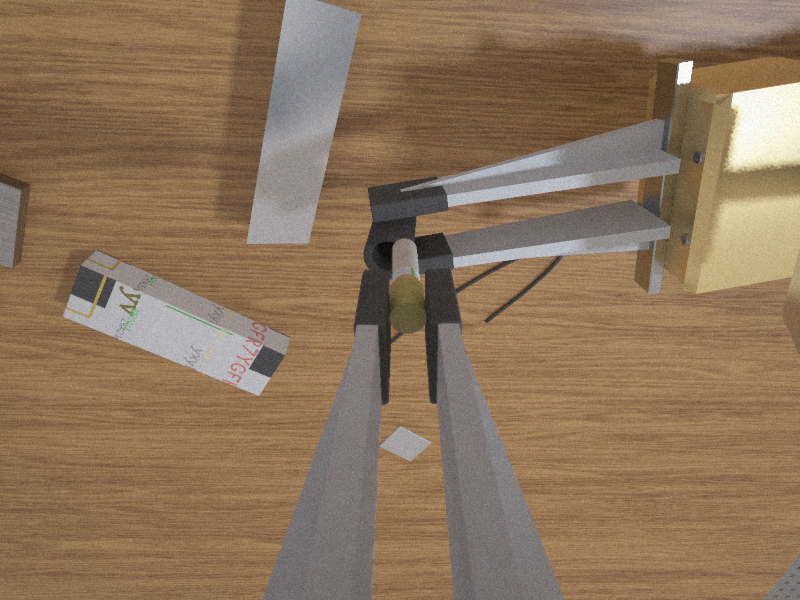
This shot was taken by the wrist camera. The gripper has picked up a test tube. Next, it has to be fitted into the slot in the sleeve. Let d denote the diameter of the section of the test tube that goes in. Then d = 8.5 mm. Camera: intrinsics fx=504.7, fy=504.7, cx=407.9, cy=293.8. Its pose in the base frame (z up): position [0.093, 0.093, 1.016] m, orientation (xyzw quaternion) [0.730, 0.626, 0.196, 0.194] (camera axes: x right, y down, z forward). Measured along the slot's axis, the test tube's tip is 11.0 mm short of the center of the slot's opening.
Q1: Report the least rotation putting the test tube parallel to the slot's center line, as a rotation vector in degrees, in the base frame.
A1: [5, -1, 0]

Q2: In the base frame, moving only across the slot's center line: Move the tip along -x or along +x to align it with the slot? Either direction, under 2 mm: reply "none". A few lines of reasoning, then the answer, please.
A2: Move right ≈ -5.4 mm, along [0.30, 0.95, 0.10]
Move farther from the camera ≈ 10.0 mm, along [0.95, -0.30, 0.00]
x: -5.4 × 0.3 + 10.0 × 0.95 = 7.9 mm
=> +x

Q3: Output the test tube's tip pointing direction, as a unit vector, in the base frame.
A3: [0.01, 0.01, -1.00]

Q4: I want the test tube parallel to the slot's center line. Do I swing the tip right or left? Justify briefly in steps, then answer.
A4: Tip at x=404, y=248
30 mm back along its center line: x=406, y=293
If it were straight, that would be at x=398, y=292
The difference has a component of 8.5 px right
At about 3.38 px/mm, that's 8.5 / 3.38 = 2.5 mm
Its rear end leans asin(2.5 / 30) = 5° that way, so its tip points left
=> right

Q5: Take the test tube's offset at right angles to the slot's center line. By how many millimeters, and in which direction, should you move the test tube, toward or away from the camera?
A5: 10.0 mm away from the camera

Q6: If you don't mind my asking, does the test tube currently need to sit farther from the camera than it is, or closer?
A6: farther
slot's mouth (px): x=387, y=257
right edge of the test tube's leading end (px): x=415, y=250
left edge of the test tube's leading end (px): x=393, y=247
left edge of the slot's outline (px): x=371, y=254
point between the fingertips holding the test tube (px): x=407, y=306
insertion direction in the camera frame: [0.05, -0.51, 0.86]
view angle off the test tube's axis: 26°
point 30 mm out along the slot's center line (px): x=379, y=298
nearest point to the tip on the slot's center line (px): x=384, y=270
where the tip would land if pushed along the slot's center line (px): x=406, y=235
